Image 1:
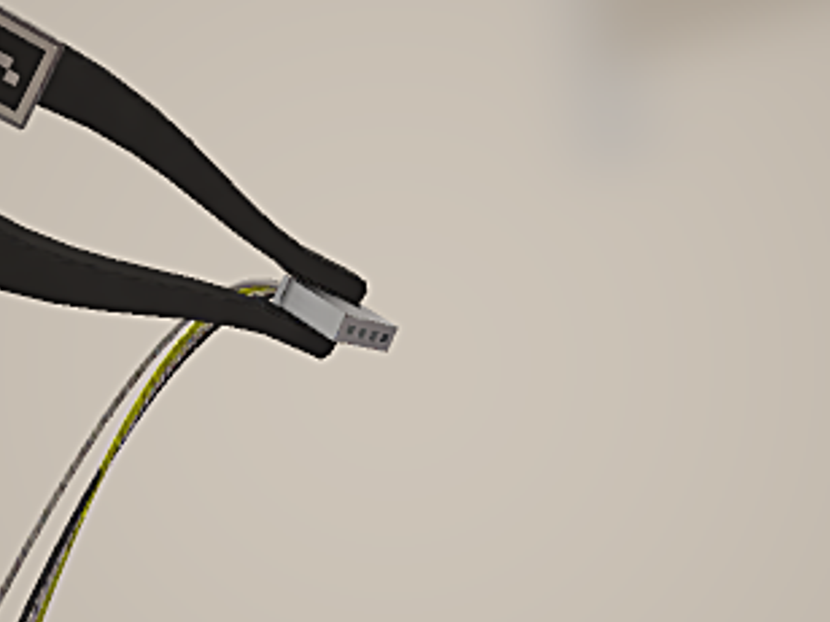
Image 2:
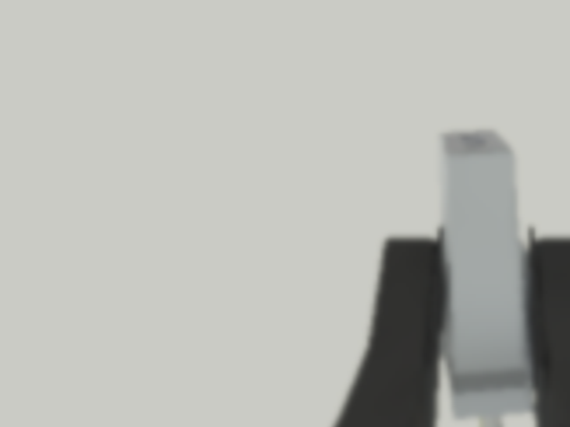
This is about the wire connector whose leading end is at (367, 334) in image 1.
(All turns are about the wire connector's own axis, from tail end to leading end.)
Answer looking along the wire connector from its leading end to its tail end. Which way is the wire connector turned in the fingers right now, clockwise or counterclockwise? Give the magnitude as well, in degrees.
4.6 deg counterclockwise
